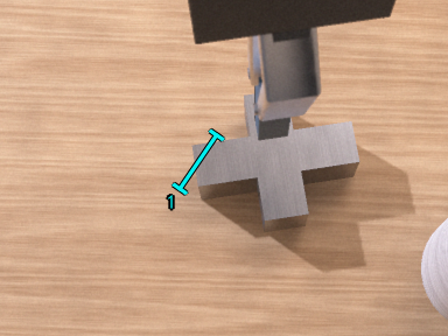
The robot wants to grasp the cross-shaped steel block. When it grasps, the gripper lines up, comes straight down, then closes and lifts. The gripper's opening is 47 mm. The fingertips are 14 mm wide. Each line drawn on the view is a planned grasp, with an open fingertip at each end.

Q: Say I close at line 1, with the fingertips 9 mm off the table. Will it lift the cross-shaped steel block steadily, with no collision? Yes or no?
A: No
